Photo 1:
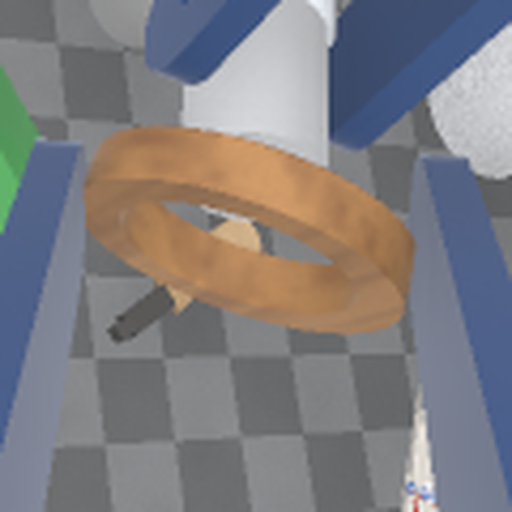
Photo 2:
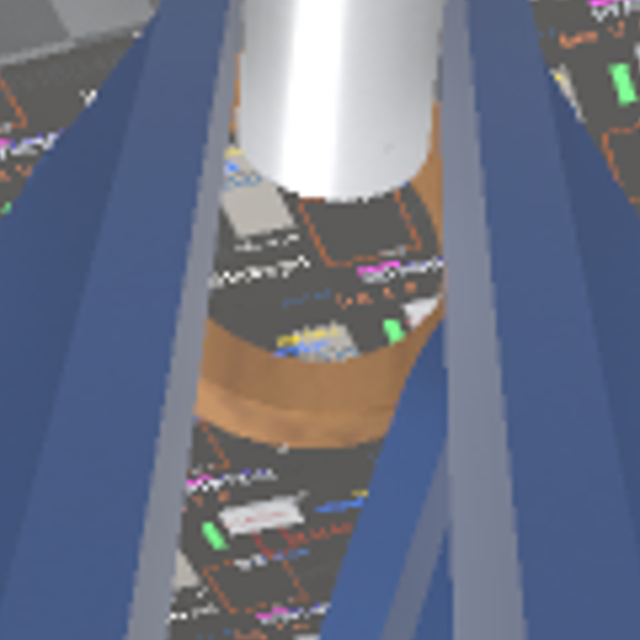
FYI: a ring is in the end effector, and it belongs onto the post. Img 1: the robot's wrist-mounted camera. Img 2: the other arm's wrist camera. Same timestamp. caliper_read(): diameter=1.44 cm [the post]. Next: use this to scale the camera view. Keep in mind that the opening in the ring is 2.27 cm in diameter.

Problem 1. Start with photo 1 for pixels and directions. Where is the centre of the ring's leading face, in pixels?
(254, 208)
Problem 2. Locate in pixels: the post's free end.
(253, 178)
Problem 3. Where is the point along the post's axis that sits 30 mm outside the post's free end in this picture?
(244, 469)
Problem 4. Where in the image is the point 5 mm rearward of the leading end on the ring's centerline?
(237, 257)
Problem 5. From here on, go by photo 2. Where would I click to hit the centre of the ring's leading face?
(308, 217)
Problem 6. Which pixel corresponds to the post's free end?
(333, 135)
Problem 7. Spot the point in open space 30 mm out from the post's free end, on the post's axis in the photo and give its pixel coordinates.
(310, 427)
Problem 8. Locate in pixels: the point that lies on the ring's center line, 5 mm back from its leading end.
(297, 248)
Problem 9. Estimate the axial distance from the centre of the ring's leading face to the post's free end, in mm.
5.6 mm
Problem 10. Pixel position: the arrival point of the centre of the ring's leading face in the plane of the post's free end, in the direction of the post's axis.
(312, 158)
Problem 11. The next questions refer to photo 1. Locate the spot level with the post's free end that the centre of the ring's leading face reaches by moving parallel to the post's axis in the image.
(256, 159)
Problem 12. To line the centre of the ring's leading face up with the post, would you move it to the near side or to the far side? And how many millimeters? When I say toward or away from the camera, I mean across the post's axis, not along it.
Far side, 3.1 mm
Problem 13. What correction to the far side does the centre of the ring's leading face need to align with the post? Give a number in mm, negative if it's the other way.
3.1
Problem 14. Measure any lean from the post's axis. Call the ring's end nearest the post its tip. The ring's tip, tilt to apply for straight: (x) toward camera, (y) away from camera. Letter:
y
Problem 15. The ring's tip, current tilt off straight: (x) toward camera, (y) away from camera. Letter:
x
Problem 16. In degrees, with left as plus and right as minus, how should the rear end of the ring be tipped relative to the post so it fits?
-16°
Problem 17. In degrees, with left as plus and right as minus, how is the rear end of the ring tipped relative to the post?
+16°
